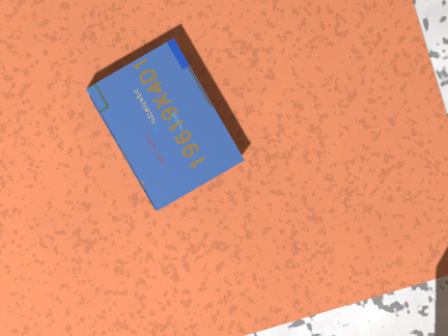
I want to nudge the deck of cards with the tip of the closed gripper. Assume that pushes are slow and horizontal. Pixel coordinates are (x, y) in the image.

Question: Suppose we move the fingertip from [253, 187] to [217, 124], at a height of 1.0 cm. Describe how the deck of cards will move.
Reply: It slides, and turns counterclockwise by about 25° (seen from above).
